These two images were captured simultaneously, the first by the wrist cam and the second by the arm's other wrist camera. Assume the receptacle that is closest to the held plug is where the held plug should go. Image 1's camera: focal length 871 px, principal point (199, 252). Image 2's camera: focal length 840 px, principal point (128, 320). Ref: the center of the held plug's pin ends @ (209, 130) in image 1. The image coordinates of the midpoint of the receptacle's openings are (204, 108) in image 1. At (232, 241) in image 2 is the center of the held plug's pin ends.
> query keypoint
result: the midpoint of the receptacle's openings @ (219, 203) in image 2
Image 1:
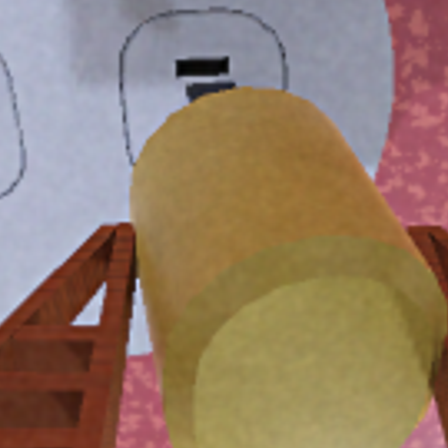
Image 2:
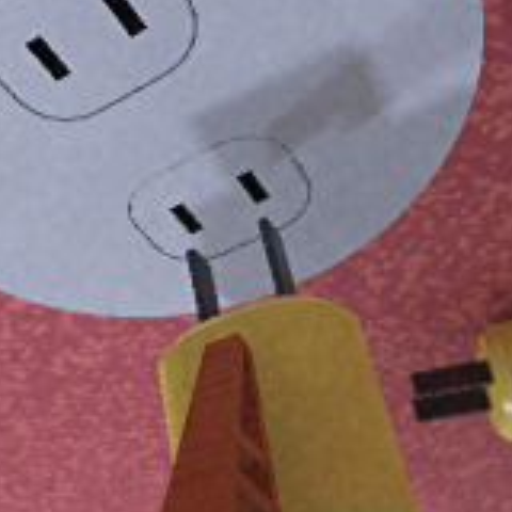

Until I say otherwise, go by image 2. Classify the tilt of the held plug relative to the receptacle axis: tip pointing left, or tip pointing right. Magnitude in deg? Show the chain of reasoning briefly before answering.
Tip at (232, 241)
30 mm back along its center line: (272, 411)
If it were straight, that would be at (256, 399)
The difference has a component of 14.6 px right
At about 7.15 px/mm, that's 14.6 / 7.15 = 2.0 mm
Its tail end leans asin(2.0 / 30) = 4° that way, so its tip points left
So: left, 4°
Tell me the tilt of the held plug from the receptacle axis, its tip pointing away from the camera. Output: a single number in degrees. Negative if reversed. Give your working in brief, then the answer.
If it were straight, the held plug would be seen about 48° from end-on
It's seen about 56° from end-on
Its tail end leans 56 - 48 = 8° farther from the camera, so its tip points closer to the camera
So: -8
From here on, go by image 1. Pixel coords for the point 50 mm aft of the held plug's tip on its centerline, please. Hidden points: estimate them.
(308, 385)
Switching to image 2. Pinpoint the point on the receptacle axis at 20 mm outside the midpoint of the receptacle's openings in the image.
(232, 295)
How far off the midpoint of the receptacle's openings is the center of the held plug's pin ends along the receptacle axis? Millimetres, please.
8.8 mm
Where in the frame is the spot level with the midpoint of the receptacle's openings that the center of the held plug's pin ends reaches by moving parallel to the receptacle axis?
(227, 203)
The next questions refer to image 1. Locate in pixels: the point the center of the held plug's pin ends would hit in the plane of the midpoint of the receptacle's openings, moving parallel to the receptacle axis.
(208, 101)
